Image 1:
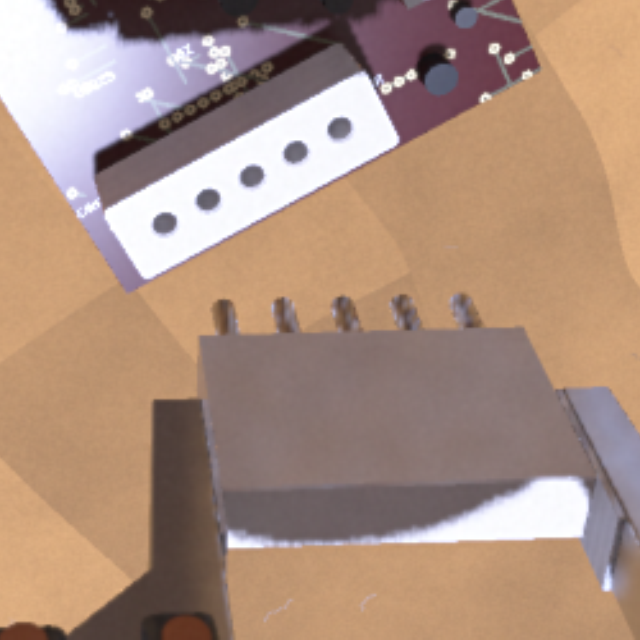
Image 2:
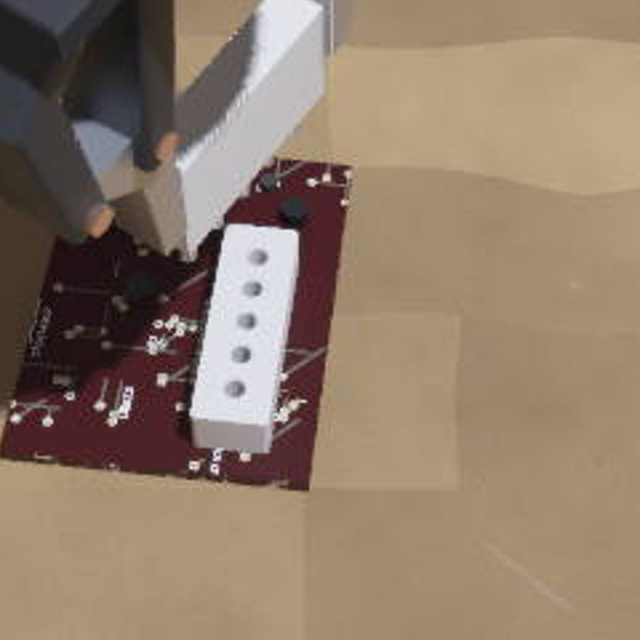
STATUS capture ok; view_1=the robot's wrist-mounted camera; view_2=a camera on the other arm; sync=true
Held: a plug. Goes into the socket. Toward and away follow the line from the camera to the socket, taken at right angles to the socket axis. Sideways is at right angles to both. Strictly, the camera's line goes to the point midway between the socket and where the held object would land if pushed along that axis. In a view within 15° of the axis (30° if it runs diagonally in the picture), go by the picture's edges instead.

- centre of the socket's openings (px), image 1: [252, 177]
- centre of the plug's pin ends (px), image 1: [342, 305]
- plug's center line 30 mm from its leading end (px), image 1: [393, 471]
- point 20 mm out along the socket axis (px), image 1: [286, 243]
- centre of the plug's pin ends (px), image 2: [240, 190]
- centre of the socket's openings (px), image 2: [246, 320]
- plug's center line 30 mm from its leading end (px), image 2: [232, 98]
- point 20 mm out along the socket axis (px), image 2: [243, 262]
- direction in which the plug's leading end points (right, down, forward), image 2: [-0.04, 0.47, 0.88]
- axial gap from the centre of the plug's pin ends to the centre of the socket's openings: 39 mm
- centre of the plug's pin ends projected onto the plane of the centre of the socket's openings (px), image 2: [246, 308]
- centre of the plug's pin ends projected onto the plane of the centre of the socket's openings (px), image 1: [266, 166]
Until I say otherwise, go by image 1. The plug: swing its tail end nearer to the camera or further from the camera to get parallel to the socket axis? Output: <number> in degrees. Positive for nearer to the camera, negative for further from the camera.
0
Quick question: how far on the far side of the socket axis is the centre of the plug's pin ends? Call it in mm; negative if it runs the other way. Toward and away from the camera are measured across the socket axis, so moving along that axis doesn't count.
-1
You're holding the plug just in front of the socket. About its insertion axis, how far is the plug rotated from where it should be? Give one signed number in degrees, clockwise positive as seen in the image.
+27°
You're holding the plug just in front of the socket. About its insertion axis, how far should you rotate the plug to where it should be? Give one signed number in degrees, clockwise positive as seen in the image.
-27°
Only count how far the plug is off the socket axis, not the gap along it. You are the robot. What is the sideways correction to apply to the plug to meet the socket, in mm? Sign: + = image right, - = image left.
-3 mm
